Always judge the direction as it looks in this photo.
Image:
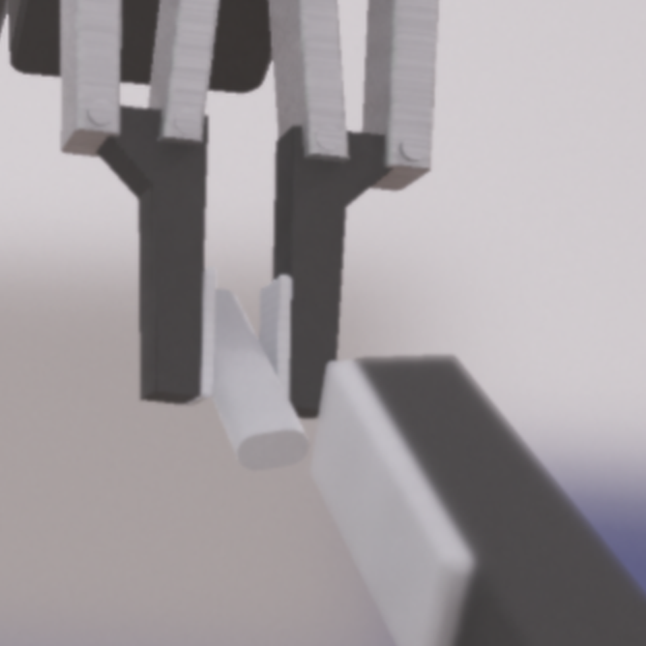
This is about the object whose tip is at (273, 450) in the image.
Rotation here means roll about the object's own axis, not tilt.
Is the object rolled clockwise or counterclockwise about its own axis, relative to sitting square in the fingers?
counterclockwise
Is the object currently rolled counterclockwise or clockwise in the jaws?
counterclockwise
